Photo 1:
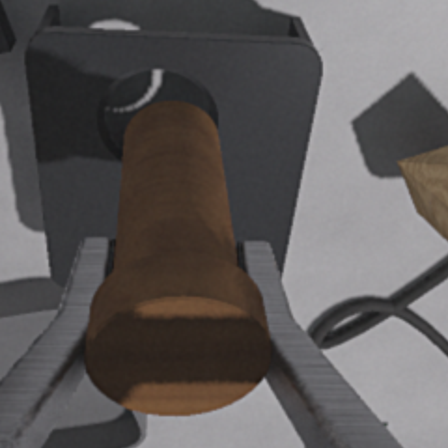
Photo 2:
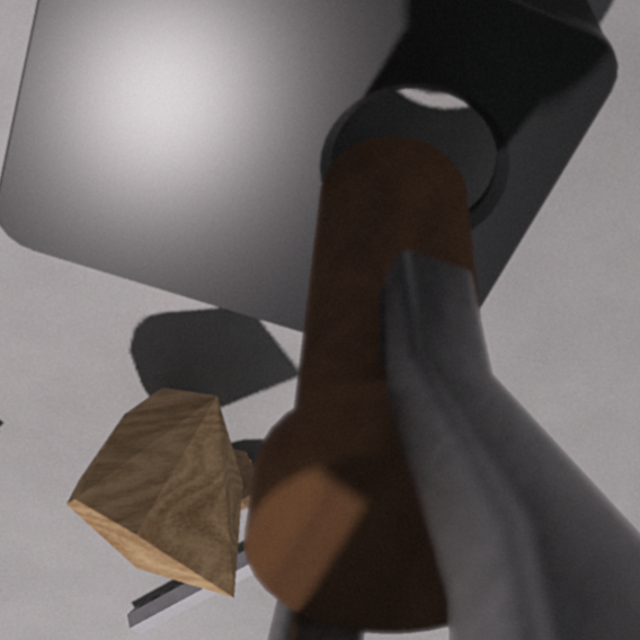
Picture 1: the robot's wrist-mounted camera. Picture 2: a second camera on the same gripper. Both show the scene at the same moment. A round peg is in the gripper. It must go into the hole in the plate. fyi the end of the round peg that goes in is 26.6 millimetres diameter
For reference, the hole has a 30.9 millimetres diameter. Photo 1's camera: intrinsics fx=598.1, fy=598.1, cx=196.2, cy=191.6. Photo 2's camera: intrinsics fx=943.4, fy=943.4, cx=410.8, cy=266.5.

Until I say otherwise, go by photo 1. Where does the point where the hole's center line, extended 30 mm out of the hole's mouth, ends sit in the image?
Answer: (155, 183)

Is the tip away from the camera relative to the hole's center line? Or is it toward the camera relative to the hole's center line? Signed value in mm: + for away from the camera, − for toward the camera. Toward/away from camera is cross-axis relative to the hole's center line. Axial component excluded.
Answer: 2.6

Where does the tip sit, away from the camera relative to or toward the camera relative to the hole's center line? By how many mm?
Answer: away, 2.6 mm

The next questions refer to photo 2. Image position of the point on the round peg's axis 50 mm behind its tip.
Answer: (392, 389)

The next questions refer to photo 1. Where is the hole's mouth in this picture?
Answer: (158, 122)

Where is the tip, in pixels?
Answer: (171, 138)

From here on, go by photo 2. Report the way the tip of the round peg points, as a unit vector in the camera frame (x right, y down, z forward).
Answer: [-0.01, -0.61, 0.80]

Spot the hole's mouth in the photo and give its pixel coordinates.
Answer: (414, 170)

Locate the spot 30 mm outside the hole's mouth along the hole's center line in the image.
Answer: (420, 266)

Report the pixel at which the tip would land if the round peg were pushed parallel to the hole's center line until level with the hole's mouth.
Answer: (393, 182)

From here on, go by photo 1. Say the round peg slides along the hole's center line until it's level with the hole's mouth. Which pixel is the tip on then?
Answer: (171, 131)

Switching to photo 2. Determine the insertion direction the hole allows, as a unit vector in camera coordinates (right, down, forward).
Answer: [-0.03, -0.59, 0.81]

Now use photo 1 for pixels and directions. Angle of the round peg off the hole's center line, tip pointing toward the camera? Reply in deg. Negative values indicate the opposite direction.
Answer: 0

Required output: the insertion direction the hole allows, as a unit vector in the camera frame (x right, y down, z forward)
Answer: [-0.03, -0.59, 0.80]

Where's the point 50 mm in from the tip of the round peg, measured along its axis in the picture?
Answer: (175, 260)

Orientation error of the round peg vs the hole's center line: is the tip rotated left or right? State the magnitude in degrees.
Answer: left, 1°

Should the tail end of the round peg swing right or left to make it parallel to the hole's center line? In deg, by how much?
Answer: left, 1°

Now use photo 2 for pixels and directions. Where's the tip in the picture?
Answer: (393, 194)

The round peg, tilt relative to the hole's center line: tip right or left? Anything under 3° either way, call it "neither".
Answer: neither

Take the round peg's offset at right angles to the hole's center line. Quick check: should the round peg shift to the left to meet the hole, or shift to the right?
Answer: It should shift to the right.

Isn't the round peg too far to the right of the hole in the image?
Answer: No
